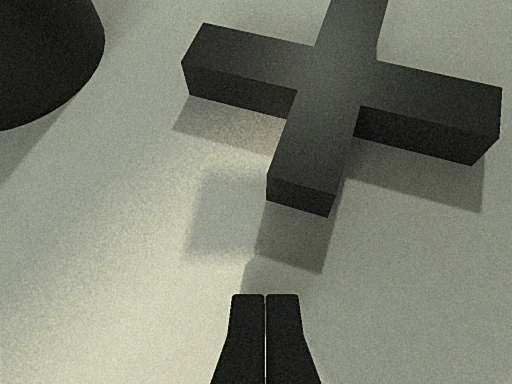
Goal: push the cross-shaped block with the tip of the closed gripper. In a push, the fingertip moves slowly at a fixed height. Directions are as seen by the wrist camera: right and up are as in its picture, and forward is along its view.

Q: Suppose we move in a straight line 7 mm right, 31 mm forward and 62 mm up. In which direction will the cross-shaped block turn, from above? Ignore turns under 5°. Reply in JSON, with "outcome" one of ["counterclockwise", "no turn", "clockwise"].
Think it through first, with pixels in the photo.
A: The push goes from (265, 306) to (281, 109).
In the photo, it goes mostly up.
The center of mass is at (332, 91). Projected to the push's height, it's at (330, 99).
The push's line passes left of the center of mass.
Pushing up, left of the center of mass, turns it clockwise.
Answer: {"outcome": "clockwise"}

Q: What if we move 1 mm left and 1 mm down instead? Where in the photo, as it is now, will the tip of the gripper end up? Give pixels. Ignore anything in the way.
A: (262, 309)

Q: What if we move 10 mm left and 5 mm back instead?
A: (227, 311)
